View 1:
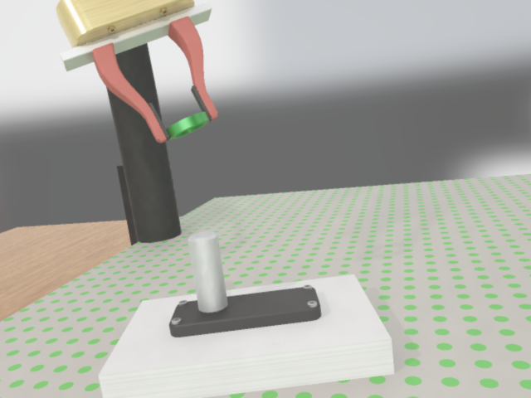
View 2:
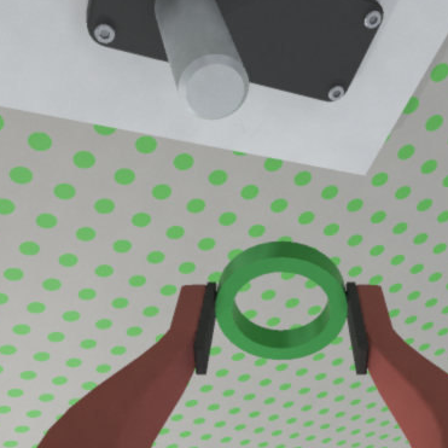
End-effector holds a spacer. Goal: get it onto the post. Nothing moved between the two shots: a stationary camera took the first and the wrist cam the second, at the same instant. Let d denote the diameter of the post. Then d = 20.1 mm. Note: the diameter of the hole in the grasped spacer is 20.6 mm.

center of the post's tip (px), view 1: [202, 234]
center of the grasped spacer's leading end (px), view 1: [189, 130]
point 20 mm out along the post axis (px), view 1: [197, 205]
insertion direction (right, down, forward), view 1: [0.12, 0.98, 0.18]
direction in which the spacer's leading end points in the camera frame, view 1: [0.43, 0.90, 0.08]
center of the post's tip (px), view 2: [215, 91]
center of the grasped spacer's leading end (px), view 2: [281, 294]
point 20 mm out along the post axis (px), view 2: [230, 133]
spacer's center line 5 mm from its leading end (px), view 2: [281, 308]
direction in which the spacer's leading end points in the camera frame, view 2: [0.00, -0.62, 0.79]
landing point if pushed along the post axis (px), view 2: [218, 115]
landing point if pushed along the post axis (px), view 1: [206, 236]
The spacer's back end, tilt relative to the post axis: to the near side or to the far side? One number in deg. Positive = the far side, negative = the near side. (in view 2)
-15
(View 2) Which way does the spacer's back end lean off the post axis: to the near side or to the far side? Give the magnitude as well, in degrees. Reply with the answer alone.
15° to the near side
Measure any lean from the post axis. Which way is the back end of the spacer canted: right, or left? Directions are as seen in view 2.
It's canted left.
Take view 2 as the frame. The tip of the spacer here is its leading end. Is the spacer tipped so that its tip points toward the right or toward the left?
Its tip points toward the right.
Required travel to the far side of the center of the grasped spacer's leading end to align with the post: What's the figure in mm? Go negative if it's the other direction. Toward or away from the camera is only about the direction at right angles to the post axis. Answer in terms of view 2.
-7.6
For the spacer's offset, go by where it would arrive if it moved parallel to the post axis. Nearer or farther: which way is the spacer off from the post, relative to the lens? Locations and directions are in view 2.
Farther
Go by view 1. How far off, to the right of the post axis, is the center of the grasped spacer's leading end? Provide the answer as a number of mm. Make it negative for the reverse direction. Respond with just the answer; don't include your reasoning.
2.3
